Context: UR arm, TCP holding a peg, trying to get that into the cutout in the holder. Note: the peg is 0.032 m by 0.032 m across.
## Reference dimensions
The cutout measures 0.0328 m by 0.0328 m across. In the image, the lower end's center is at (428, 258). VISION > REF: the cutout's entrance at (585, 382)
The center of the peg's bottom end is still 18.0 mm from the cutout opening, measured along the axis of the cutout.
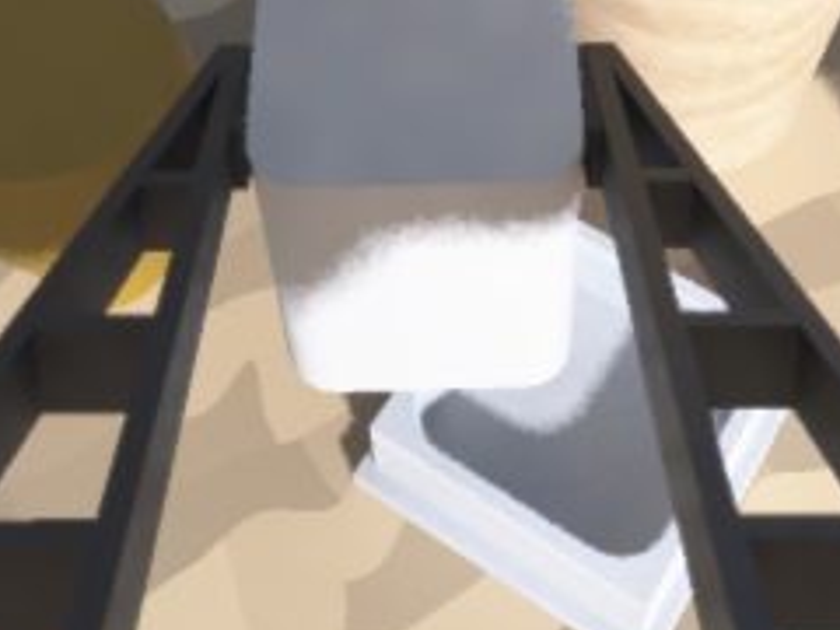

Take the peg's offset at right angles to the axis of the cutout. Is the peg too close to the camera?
No.

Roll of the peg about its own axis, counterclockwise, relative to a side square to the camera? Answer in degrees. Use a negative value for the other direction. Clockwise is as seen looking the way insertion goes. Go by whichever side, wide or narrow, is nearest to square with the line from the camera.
-3.1

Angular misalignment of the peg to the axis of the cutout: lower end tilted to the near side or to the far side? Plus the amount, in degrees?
0.0 deg

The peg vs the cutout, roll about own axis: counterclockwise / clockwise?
Counterclockwise

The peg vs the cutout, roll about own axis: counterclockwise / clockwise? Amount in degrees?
34.2 deg counterclockwise
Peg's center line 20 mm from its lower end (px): (422, 166)
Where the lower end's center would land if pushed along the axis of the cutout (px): (433, 330)
